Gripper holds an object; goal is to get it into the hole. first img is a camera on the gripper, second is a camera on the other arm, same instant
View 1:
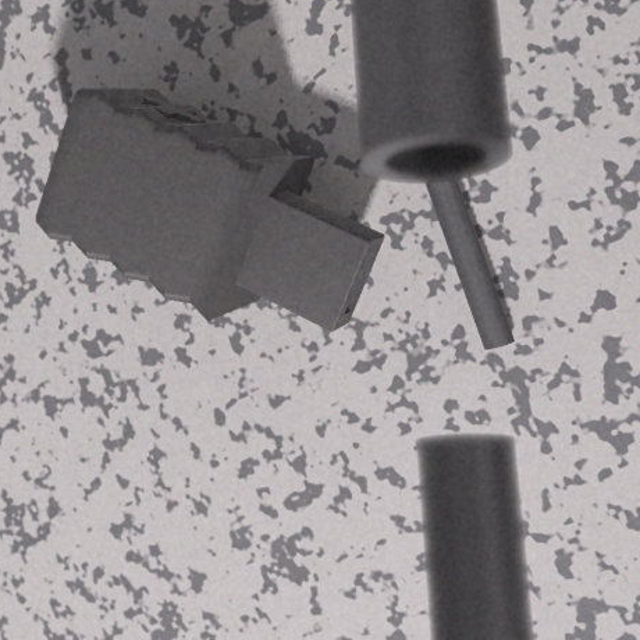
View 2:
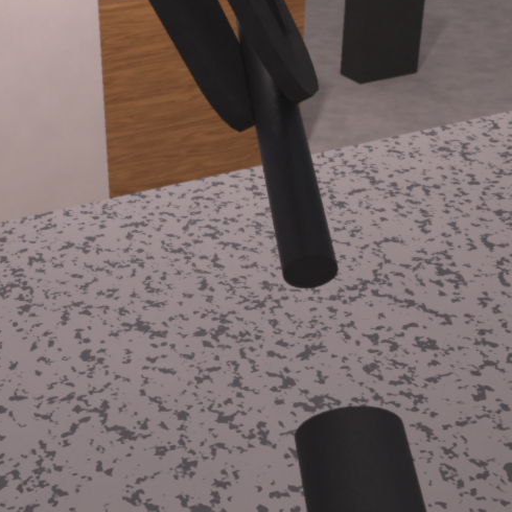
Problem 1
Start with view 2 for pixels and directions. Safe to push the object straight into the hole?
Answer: Yes. It's lined up and straight, so guide it straight in.
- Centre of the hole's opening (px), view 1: x=435, y=159
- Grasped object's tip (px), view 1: x=464, y=439
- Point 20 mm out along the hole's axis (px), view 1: x=460, y=461
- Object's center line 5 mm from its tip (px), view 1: x=471, y=521
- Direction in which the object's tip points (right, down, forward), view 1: [0.01, -0.96, 0.29]
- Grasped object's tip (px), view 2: x=310, y=272
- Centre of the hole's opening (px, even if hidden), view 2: x=348, y=432
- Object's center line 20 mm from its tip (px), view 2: x=282, y=142
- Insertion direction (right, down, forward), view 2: [0.00, 0.73, -0.68]
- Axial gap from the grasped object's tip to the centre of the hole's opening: 18.7 mm
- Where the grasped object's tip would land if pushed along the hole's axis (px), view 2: x=344, y=433
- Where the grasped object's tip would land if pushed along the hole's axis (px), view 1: x=441, y=158
